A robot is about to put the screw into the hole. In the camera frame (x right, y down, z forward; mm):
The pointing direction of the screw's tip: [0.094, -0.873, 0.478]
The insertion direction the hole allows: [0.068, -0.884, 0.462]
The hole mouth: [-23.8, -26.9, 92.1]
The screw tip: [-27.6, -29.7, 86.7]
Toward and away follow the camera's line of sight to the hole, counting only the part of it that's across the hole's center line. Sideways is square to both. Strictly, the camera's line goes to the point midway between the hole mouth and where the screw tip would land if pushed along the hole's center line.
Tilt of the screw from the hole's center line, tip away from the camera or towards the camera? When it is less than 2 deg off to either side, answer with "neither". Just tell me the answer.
neither

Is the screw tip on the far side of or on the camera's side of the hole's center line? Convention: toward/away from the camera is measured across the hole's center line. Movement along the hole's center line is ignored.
Camera's side

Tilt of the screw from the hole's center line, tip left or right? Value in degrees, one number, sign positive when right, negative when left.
2

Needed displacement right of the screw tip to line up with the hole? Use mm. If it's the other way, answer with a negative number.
6
